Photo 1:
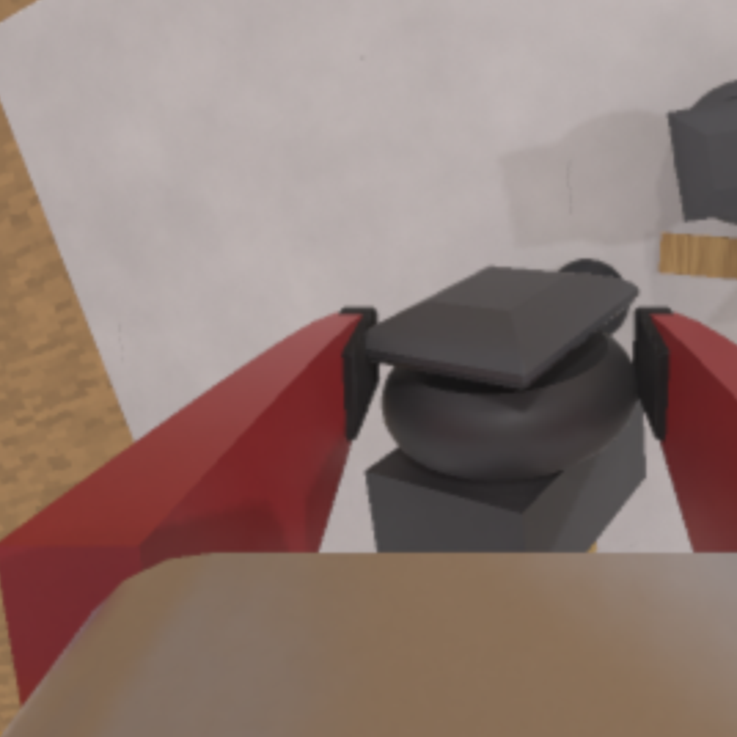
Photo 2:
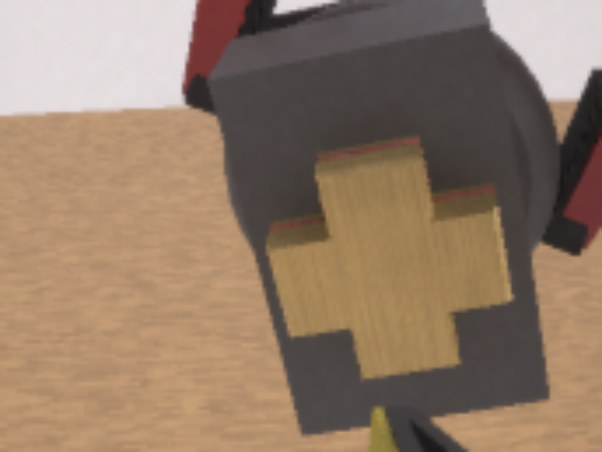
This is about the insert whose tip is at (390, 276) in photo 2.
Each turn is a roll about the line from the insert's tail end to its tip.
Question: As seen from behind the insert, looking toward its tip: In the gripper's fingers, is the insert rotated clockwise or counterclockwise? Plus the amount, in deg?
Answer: clockwise, 32°
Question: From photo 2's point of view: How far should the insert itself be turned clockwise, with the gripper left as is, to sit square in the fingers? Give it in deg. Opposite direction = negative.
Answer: 32
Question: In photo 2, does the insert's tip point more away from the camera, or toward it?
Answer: toward
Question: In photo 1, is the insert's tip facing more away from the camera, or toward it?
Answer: away
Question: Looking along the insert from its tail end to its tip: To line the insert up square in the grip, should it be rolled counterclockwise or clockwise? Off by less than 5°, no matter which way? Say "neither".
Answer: counterclockwise
